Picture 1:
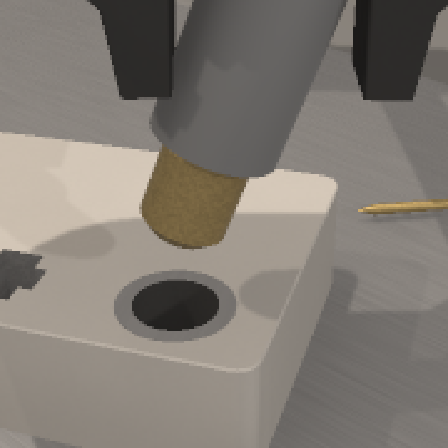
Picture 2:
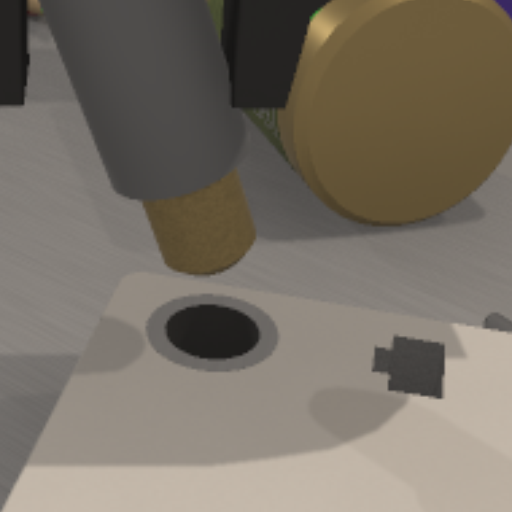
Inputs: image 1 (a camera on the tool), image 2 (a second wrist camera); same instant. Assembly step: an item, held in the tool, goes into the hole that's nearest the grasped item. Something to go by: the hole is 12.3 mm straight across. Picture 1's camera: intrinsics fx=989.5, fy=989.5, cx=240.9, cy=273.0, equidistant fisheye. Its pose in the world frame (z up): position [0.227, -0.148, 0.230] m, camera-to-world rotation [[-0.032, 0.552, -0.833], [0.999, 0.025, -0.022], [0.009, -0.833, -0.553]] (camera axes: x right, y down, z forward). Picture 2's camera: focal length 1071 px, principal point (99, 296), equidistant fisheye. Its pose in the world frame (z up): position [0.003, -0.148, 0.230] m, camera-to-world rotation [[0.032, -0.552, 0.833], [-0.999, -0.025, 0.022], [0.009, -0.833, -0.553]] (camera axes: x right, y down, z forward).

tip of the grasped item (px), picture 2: (213, 255)

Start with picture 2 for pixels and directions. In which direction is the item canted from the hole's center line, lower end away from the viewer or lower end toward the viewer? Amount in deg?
away, 4°

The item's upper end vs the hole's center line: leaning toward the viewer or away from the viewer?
toward
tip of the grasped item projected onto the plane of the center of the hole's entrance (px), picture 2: (207, 333)
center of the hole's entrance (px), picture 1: (175, 304)
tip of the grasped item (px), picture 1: (178, 230)
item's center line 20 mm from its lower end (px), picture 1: (230, 99)
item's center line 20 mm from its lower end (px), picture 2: (164, 114)
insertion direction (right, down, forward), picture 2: [-0.01, 0.83, 0.55]
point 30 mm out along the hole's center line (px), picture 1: (169, 105)
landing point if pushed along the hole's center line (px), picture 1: (180, 302)

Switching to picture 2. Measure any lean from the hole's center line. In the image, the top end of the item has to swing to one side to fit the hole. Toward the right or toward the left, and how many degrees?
Toward the right, 19°

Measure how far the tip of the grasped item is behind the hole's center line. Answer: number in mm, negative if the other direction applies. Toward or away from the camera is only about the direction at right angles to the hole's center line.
-0.5
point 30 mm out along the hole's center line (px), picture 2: (229, 116)
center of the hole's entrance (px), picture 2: (212, 331)
